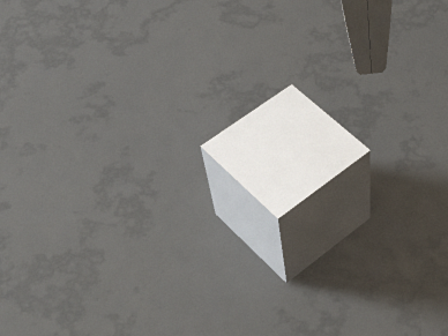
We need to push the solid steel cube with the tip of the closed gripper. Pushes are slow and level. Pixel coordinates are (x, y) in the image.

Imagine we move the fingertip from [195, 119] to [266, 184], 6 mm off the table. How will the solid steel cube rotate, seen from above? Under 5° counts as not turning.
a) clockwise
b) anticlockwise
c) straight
c
